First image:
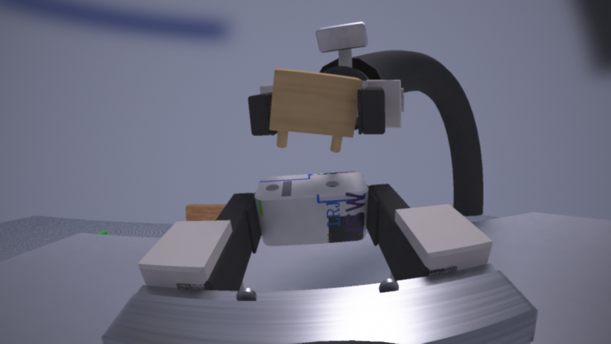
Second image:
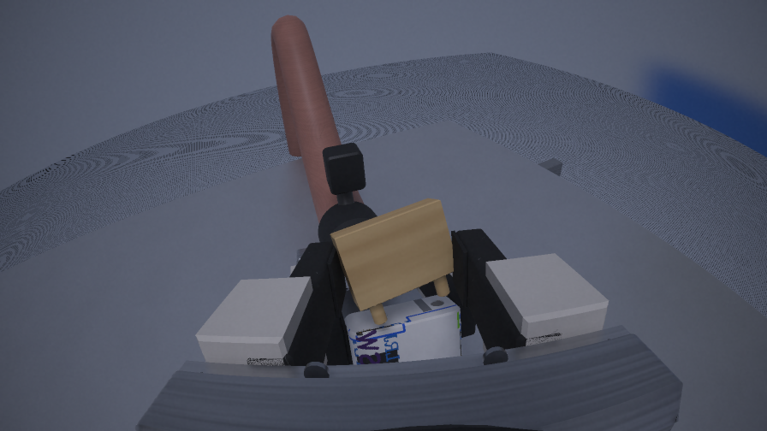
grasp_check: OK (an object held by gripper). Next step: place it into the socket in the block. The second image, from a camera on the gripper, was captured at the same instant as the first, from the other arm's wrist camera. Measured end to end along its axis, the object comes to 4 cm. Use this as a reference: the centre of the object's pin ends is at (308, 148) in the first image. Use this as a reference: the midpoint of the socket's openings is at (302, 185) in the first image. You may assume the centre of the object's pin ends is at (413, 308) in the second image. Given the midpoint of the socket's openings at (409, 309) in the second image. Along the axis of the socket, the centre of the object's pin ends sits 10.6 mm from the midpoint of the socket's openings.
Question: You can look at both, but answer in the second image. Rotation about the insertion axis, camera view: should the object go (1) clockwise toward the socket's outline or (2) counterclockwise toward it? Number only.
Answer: 1
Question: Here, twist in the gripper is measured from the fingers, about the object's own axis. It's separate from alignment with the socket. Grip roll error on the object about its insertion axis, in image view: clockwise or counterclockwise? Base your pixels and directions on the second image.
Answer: counterclockwise
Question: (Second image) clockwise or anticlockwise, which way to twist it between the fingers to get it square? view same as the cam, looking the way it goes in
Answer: clockwise
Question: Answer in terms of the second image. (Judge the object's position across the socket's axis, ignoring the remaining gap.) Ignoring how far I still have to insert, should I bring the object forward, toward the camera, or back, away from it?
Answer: I should bring it back.
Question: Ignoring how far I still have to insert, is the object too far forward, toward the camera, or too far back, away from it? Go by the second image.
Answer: It's too far forward.
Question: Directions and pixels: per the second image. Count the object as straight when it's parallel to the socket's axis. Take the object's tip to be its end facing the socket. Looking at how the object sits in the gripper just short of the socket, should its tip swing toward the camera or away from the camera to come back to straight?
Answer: Its tip should swing 2° toward the camera.
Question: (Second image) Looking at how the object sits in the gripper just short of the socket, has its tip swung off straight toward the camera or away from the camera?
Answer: Its tip has swung 2° away from the camera.
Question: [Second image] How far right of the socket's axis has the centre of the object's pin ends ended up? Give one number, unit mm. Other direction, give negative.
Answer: 2
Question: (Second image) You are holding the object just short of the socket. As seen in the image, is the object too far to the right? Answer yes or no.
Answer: Yes
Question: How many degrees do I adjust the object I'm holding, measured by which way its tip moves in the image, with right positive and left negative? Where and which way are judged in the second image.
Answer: -10°
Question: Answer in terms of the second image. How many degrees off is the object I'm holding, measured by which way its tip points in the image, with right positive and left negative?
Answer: 10°
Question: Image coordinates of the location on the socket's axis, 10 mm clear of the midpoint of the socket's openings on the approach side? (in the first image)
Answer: (300, 166)
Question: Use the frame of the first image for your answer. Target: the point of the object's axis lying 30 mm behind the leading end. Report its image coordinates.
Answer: (315, 92)
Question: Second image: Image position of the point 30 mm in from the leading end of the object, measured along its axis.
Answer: (392, 240)
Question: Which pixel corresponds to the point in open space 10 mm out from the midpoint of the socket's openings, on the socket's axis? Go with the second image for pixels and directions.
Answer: (407, 290)
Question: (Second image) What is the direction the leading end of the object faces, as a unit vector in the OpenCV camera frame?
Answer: [0.29, 0.94, 0.19]
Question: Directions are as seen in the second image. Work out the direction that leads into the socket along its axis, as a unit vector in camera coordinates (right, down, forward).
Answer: [0.12, 0.98, 0.17]
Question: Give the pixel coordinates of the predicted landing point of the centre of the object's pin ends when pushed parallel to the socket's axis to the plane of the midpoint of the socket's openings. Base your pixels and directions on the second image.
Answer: (415, 330)
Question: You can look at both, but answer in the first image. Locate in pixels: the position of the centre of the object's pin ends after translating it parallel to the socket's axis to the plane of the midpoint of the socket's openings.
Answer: (309, 167)
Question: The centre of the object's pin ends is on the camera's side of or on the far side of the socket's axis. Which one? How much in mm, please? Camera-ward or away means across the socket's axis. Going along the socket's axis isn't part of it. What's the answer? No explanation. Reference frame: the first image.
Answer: Far side, 21 mm
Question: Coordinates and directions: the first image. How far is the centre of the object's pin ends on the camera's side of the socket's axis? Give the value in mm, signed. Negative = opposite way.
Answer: -21
